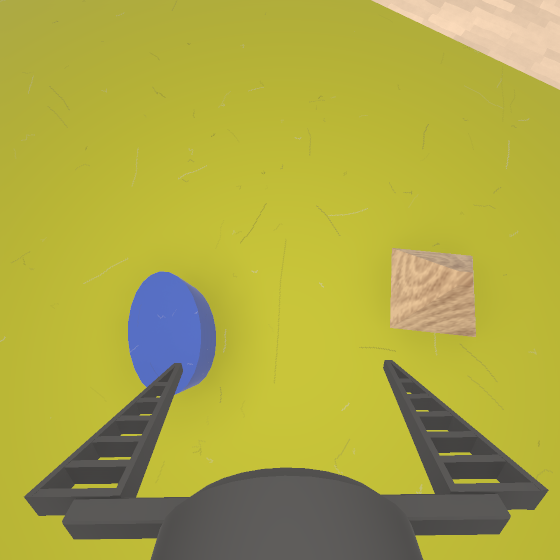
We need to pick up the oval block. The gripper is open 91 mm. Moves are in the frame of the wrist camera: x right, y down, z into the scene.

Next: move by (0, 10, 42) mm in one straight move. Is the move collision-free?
No
